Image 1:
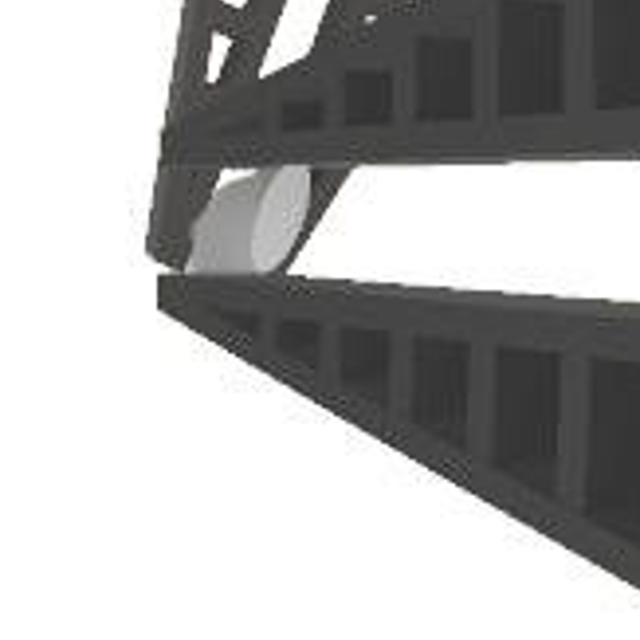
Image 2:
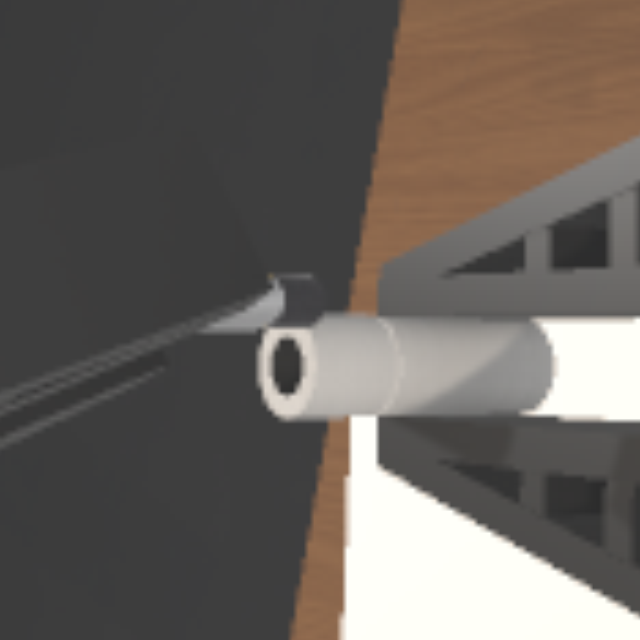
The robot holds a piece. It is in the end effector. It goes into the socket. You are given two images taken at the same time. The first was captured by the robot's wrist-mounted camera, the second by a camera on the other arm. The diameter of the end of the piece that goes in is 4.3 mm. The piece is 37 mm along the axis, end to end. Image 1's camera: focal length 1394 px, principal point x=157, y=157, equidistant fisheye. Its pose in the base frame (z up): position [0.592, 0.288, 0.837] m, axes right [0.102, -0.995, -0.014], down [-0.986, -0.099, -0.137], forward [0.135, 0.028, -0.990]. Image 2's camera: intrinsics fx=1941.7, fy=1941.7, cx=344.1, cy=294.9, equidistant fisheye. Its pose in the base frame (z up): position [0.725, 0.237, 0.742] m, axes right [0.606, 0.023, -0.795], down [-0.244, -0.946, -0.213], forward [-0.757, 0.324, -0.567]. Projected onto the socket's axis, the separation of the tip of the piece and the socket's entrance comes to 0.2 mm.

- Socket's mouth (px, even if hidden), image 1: x=232, y=270
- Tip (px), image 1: x=205, y=231
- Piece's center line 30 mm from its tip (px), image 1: x=264, y=218
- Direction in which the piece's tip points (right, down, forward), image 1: [-0.18, 0.10, 0.98]
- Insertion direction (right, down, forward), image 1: [-0.16, 0.06, 0.98]
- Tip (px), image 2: x=309, y=301
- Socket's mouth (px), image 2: x=286, y=366
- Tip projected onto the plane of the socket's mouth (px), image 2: x=311, y=301
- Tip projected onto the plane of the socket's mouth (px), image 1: x=205, y=231

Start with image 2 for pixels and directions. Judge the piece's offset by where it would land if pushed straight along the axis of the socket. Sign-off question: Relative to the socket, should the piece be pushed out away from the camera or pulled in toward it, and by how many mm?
Out away from the camera, 3 mm

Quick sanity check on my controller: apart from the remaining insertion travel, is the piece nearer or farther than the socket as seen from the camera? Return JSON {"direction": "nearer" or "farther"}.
{"direction": "nearer"}

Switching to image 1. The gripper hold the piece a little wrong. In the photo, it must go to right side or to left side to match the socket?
Right side

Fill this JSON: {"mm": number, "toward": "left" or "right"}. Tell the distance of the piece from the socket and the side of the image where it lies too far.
{"mm": 4, "toward": "left"}

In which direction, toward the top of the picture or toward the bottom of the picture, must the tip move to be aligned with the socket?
Down

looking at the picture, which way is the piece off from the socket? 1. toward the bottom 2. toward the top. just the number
2
